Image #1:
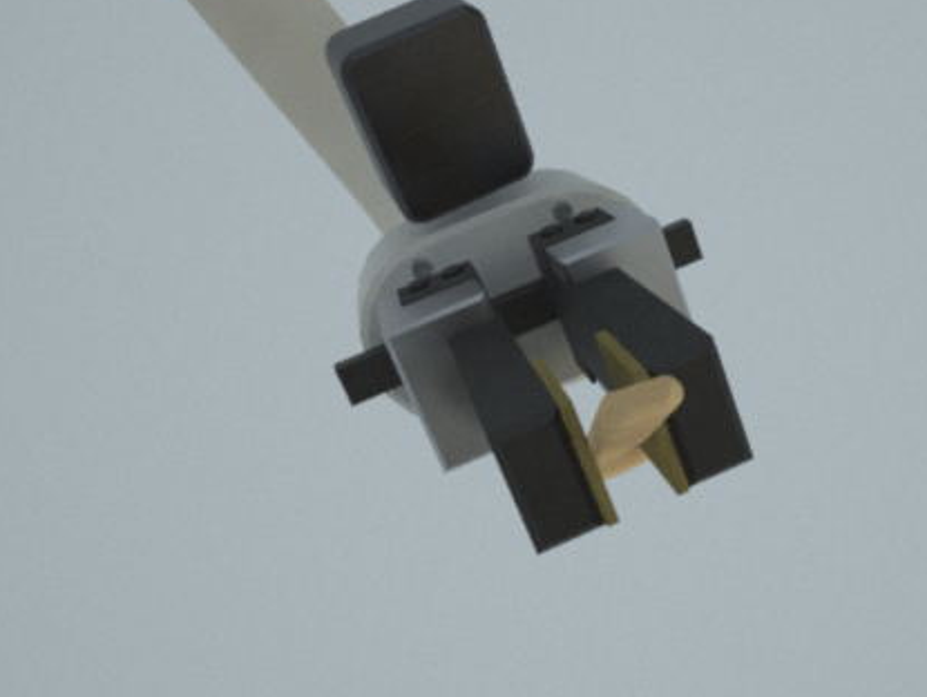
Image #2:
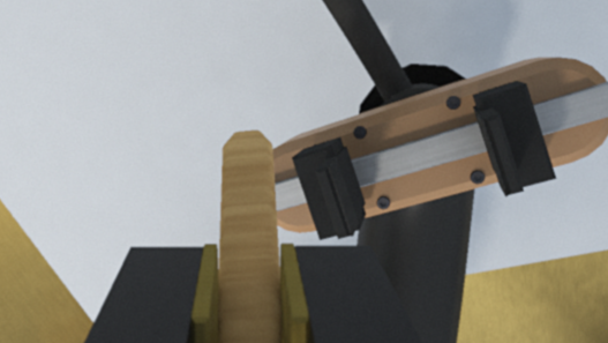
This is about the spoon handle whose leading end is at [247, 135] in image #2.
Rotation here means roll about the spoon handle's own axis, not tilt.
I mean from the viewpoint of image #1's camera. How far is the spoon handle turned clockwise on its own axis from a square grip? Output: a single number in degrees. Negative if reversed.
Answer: 5.3
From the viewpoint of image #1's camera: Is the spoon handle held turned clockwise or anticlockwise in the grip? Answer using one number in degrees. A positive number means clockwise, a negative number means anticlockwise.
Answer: 5.3
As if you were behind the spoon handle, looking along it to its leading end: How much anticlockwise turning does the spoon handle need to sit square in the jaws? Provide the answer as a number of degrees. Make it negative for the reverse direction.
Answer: -5.3
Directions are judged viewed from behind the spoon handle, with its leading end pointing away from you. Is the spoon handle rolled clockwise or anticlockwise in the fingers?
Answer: anticlockwise
